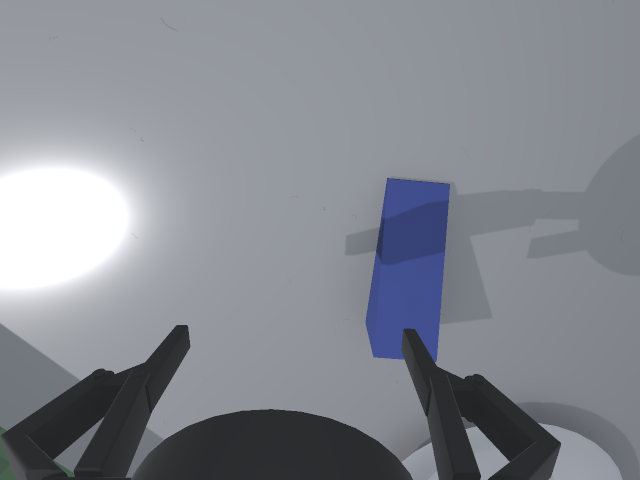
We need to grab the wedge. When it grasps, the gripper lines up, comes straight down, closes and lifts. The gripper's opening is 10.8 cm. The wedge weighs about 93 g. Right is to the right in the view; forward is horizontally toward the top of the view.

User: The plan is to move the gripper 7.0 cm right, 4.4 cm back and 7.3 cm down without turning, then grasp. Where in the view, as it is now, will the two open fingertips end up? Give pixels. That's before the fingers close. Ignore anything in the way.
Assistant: (325, 331) and (469, 333)

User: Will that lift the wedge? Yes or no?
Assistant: Yes

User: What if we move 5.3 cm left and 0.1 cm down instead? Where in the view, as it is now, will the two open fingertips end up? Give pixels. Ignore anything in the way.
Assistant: (85, 335) and (298, 339)

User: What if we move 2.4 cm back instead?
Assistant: (194, 375) and (398, 378)

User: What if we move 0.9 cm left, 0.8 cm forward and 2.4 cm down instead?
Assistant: (186, 300) and (377, 303)

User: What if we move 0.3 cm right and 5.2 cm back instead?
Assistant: (205, 418) and (400, 420)

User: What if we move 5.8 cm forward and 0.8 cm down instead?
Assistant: (180, 220) and (407, 224)

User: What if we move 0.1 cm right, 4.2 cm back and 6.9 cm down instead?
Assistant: (231, 331) and (378, 333)

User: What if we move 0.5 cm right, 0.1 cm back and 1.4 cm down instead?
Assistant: (208, 322) and (405, 325)

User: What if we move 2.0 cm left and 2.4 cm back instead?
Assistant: (157, 376) and (361, 379)
